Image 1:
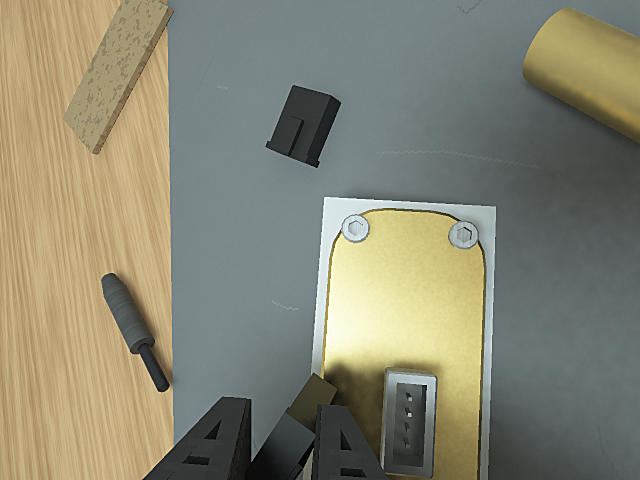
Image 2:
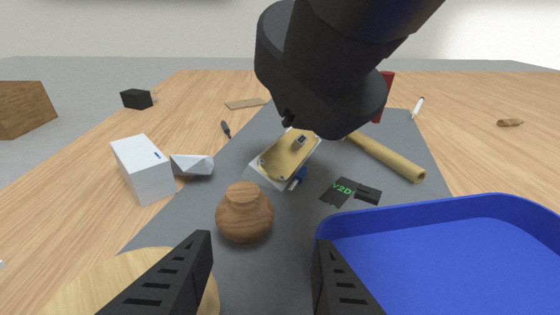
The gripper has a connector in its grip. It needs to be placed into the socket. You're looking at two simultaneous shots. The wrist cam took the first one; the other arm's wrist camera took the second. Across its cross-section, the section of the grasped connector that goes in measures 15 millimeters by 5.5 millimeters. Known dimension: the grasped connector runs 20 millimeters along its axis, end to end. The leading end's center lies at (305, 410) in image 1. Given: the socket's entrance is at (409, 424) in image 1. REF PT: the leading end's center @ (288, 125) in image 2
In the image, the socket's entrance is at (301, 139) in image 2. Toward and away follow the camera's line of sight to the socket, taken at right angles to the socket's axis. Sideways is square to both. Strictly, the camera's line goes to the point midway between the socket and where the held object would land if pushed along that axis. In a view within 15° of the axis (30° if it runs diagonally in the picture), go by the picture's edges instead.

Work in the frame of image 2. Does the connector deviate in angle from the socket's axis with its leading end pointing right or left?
Right
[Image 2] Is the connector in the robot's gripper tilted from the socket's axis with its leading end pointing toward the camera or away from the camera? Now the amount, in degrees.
Away, 14 degrees
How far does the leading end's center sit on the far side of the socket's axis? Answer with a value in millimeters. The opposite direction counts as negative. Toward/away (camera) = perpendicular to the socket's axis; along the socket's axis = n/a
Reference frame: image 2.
+3
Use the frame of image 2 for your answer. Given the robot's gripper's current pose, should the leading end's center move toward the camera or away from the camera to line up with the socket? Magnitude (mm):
Toward, 3 mm
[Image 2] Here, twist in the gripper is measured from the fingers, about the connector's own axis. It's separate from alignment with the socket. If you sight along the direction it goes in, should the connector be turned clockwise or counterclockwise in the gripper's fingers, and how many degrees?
Counterclockwise, 28 degrees
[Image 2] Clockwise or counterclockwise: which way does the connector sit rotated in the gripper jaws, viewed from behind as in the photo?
Clockwise
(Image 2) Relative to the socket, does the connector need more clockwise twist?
No.
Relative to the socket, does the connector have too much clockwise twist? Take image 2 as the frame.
Yes.
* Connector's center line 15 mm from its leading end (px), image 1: (282, 448)
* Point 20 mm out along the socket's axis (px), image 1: (421, 451)
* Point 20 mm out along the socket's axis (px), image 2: (311, 125)
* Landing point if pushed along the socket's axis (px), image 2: (287, 126)
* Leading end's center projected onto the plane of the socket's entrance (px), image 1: (307, 407)
